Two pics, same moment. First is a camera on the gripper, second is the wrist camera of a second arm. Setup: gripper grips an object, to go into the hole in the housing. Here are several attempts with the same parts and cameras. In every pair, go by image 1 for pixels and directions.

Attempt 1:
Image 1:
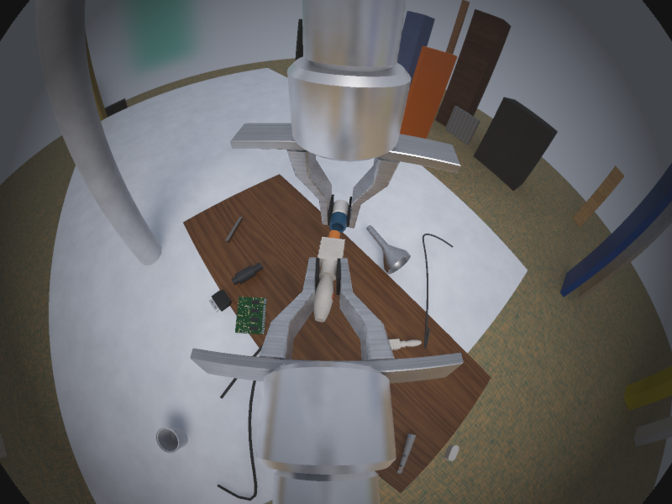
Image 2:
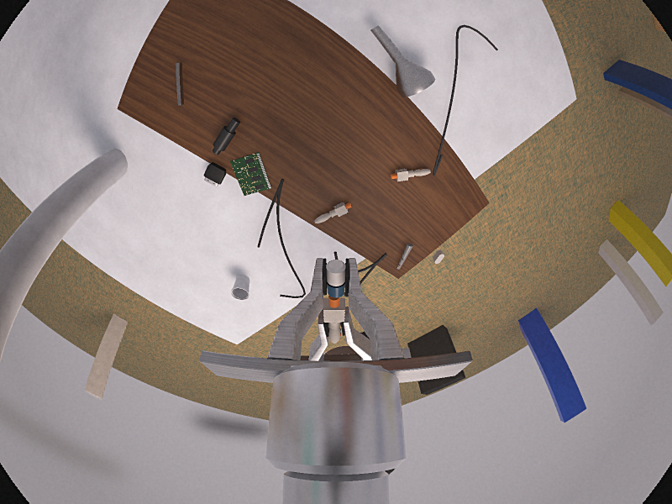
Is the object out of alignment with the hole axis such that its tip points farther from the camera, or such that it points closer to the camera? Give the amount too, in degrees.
0°
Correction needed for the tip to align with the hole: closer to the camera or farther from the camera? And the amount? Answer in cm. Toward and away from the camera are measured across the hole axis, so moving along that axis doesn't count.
Closer, 0.04 cm
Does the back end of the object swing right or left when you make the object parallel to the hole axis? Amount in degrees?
0°
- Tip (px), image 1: (334, 233)
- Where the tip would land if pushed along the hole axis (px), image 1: (335, 227)

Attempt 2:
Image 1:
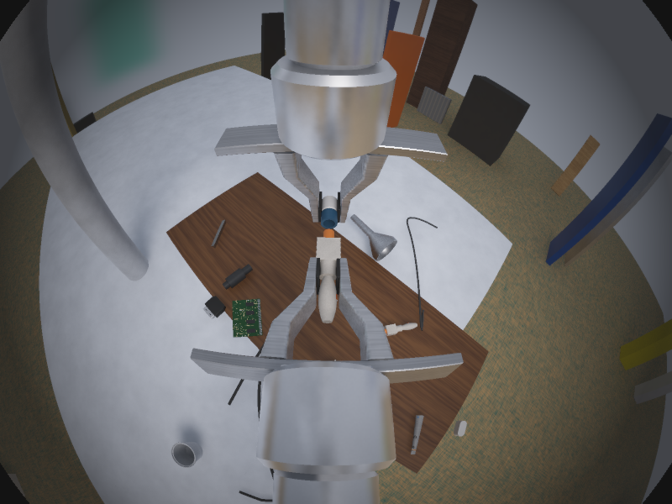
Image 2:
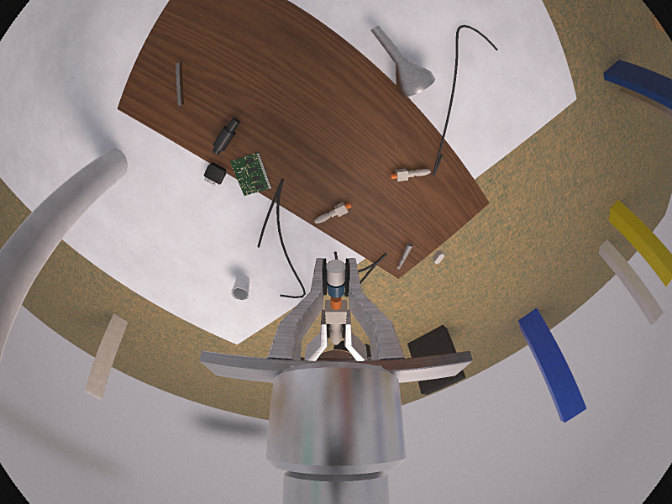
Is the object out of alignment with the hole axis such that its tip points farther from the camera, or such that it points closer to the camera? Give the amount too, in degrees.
0°
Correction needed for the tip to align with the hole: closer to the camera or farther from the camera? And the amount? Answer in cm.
0.00 cm
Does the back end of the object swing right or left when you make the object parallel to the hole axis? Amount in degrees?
0°
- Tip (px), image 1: (328, 232)
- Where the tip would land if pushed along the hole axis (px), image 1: (329, 223)

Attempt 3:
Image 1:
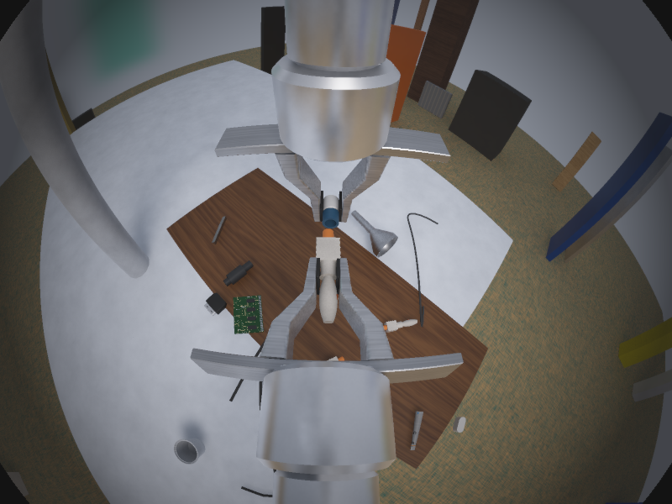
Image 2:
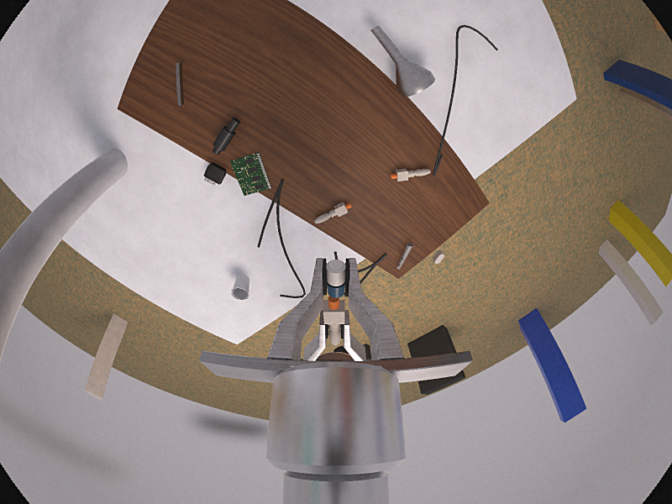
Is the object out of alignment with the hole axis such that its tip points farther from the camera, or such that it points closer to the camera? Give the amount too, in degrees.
Farther, 1°
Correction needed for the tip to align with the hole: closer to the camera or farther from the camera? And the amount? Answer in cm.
Farther, 0.01 cm
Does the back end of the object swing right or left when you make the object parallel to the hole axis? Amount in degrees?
Left, 1°
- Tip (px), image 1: (328, 232)
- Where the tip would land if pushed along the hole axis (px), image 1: (328, 223)

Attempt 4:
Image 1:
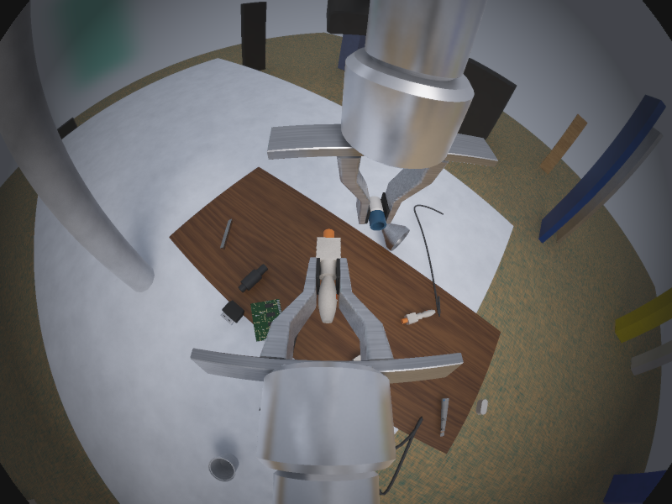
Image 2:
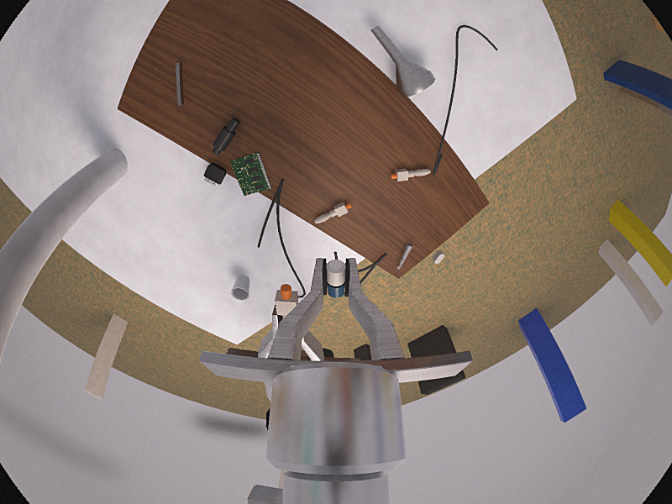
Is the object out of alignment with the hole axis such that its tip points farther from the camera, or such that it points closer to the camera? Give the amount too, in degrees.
Farther, 4°
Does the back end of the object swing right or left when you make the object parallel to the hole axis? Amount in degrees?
Right, 4°
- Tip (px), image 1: (328, 232)
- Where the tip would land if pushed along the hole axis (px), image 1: (328, 230)

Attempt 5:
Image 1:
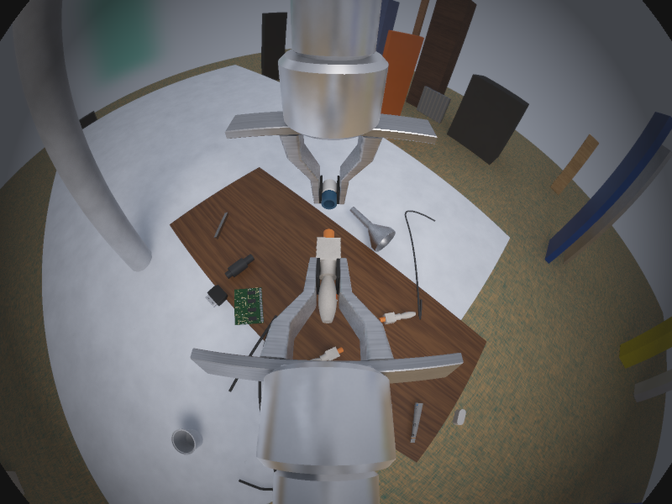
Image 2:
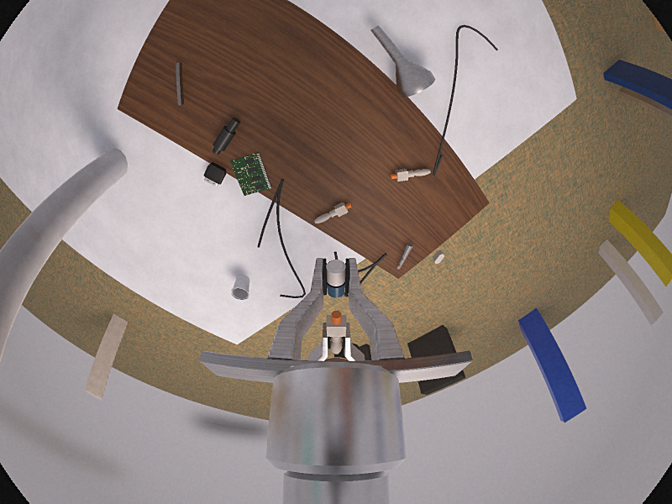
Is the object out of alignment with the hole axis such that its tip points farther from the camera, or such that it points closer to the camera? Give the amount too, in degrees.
0°
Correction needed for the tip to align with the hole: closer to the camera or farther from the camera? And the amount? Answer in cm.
0.00 cm
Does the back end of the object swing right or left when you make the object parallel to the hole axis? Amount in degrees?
0°
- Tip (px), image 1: (328, 232)
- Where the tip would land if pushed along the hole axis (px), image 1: (329, 204)

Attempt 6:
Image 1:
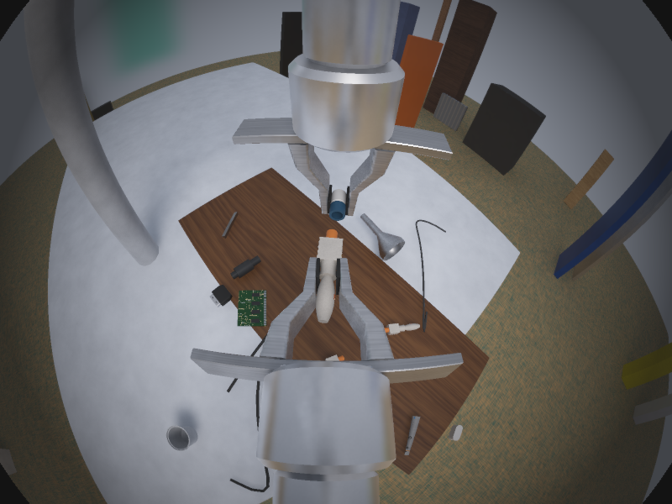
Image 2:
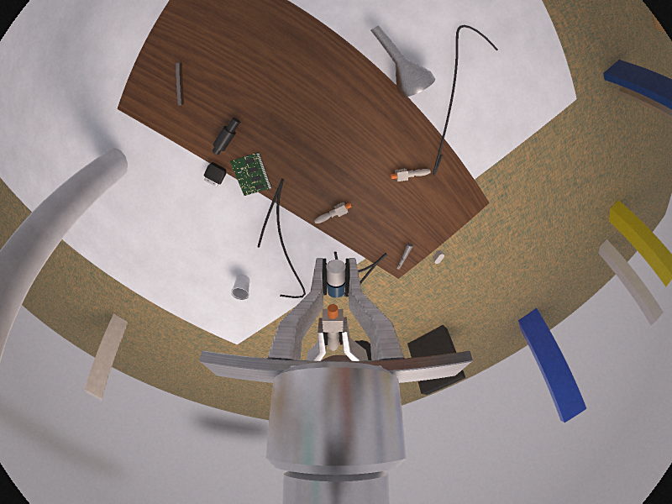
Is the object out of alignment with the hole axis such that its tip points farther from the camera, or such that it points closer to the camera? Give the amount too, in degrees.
0°
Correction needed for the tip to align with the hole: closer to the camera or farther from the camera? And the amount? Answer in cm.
Farther, 0.12 cm
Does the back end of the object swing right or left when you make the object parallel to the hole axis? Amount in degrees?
0°
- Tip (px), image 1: (332, 232)
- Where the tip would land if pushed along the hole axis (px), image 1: (333, 214)
